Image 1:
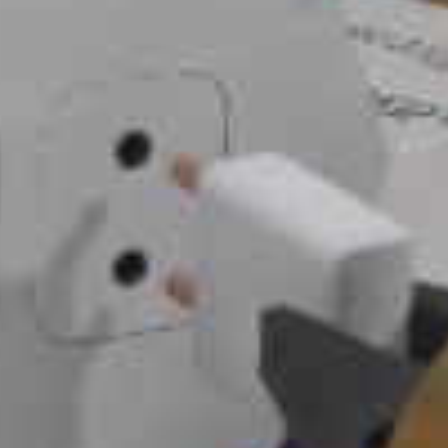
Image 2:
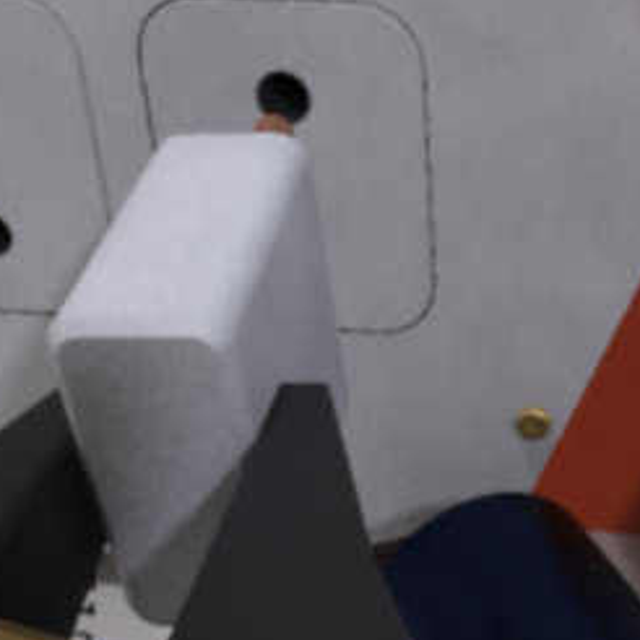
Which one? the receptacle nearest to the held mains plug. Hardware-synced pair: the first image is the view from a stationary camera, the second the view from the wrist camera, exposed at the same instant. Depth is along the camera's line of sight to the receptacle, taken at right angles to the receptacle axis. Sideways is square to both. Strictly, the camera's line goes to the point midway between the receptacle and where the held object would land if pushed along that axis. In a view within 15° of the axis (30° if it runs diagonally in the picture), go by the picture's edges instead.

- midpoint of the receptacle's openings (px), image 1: (131, 209)
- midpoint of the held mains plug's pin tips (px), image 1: (175, 225)
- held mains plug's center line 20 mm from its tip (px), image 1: (248, 271)
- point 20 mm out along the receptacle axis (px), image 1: (197, 248)
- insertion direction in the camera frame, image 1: [-0.49, -0.35, 0.80]
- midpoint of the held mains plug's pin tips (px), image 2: (289, 210)
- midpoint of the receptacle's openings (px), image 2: (291, 176)
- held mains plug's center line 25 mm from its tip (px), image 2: (240, 329)
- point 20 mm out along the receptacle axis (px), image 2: (244, 251)
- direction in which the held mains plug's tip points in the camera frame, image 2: [0.07, -0.64, 0.77]
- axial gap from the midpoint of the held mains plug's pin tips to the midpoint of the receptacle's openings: 10 mm
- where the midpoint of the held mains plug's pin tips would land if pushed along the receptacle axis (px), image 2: (309, 176)
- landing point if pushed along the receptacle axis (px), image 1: (144, 206)

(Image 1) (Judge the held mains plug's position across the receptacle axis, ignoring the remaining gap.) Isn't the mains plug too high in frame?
Yes

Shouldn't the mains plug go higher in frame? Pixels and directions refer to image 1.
No

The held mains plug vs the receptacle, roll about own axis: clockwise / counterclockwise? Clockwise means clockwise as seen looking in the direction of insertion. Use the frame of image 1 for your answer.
counterclockwise

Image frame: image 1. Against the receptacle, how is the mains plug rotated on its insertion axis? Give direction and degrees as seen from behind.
Anticlockwise 2°

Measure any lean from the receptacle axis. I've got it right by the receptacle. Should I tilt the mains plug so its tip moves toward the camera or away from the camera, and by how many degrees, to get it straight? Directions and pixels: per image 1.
Tip away from the camera, 5°

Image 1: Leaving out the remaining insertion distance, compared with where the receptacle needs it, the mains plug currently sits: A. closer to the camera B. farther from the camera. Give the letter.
B

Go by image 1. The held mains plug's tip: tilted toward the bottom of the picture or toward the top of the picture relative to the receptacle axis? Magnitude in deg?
1 degree up

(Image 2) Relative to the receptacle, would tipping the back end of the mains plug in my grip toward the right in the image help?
No

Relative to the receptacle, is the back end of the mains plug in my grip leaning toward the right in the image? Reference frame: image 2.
Yes
